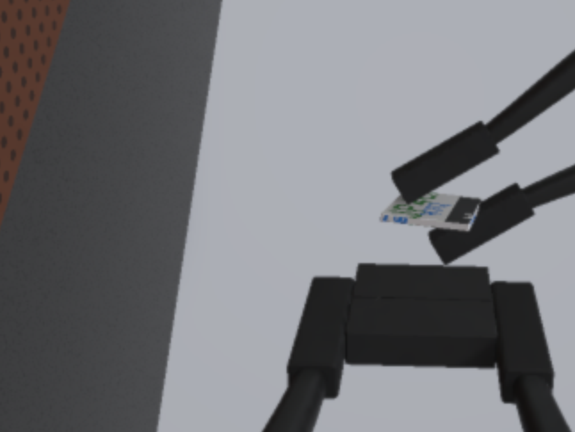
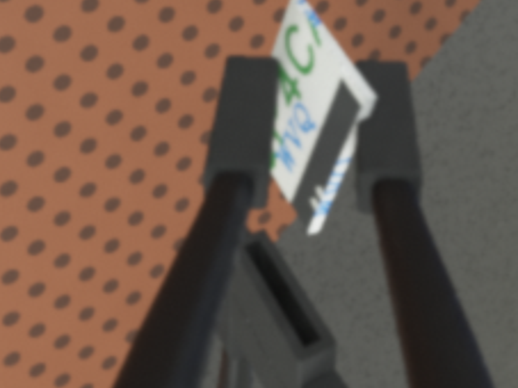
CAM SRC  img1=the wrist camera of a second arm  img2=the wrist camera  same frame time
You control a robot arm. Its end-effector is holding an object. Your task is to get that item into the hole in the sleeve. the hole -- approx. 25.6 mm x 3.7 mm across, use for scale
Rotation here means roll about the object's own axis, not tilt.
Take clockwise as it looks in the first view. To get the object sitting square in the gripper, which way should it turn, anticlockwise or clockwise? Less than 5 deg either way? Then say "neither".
Anticlockwise

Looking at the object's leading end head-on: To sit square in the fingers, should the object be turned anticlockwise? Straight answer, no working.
Yes

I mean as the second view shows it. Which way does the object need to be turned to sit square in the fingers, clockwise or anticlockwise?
Clockwise
